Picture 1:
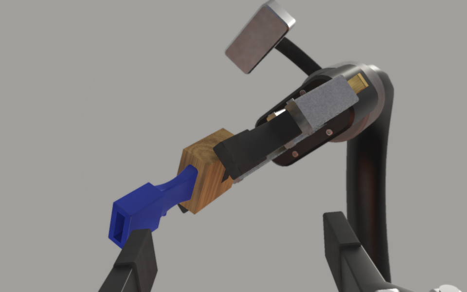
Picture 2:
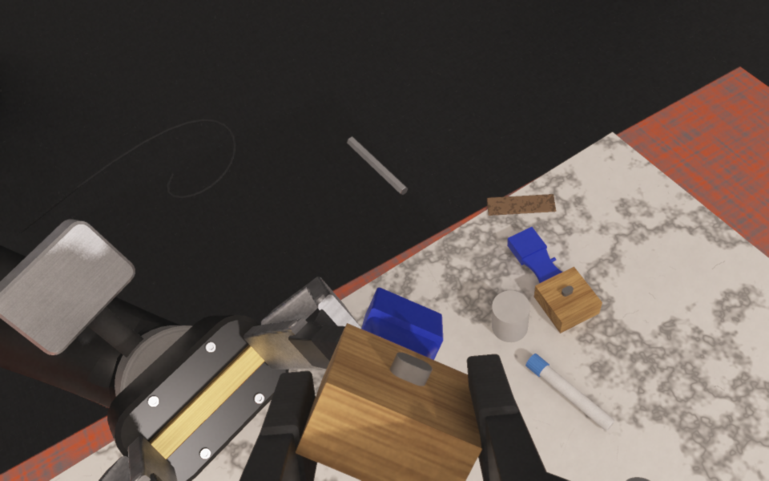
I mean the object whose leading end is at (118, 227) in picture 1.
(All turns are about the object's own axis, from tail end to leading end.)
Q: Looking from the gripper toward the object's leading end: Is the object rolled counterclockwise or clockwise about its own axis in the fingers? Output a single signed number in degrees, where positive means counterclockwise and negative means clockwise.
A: -29

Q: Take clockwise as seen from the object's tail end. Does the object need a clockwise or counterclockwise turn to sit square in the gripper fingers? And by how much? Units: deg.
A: Counterclockwise, 29 deg

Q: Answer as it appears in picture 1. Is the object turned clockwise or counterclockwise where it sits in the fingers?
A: Counterclockwise
